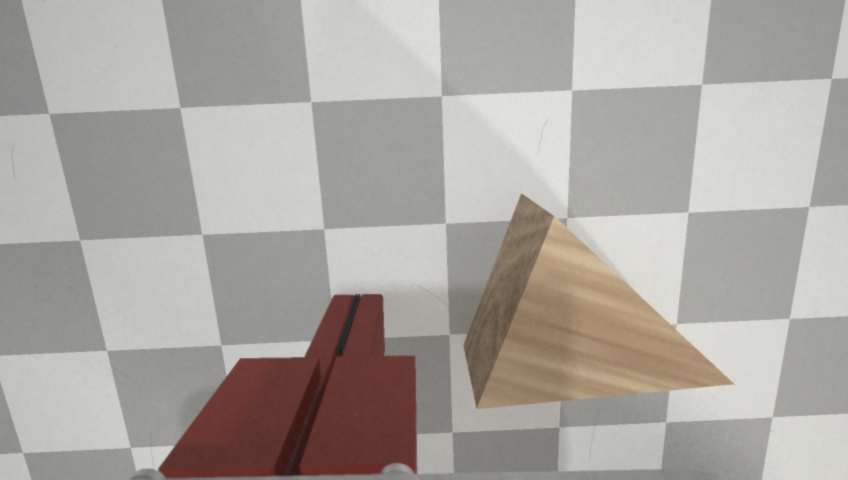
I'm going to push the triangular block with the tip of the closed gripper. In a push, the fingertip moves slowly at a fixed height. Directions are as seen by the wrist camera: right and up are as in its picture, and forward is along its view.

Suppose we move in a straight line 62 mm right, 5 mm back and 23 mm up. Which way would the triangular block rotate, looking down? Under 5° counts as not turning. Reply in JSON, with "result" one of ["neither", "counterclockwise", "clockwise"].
{"result": "clockwise"}
